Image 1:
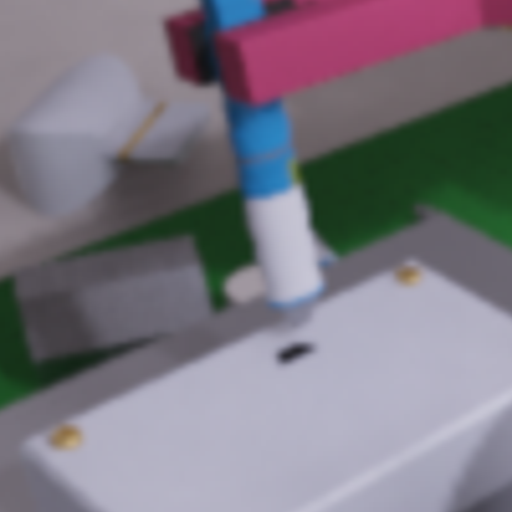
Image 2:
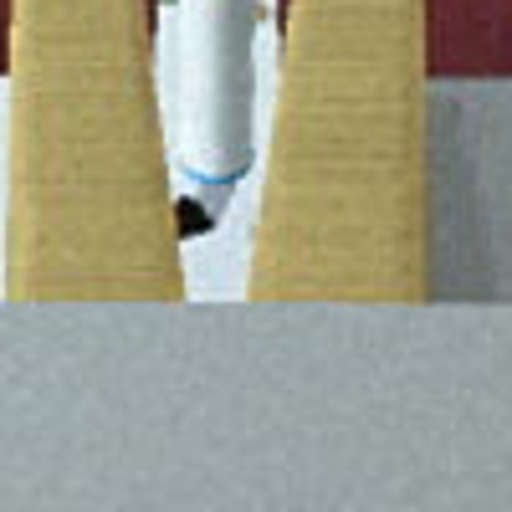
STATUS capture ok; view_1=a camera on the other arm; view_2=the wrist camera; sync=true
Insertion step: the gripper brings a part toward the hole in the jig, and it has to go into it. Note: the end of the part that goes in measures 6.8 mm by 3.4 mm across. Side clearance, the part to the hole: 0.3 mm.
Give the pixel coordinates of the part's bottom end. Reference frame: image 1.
[301, 323]
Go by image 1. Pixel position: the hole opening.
[293, 352]
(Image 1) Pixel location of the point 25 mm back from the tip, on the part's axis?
[271, 190]
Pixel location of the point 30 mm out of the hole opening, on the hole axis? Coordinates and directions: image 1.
[269, 196]
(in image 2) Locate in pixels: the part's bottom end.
[216, 210]
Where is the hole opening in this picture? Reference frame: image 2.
[195, 216]
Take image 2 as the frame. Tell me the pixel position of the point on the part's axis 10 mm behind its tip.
[217, 116]
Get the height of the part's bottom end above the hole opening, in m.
0.0029
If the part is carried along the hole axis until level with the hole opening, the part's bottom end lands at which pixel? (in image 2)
[219, 236]
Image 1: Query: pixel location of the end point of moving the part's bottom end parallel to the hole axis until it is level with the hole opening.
[303, 338]
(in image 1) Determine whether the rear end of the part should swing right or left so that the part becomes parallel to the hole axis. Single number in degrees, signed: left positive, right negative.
-3.4
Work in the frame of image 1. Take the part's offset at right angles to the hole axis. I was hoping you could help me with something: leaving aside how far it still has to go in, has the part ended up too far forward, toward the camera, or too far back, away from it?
back
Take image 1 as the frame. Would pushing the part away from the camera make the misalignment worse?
Yes
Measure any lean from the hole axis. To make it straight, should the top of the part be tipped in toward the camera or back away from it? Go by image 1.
It should be tipped 5.2 degrees in toward the camera.
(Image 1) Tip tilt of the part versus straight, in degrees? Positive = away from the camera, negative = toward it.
-5.2°
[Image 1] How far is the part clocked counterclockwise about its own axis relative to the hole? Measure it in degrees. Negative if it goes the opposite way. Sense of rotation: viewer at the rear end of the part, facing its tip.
0.7
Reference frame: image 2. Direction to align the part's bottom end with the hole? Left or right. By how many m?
0.0020 m left
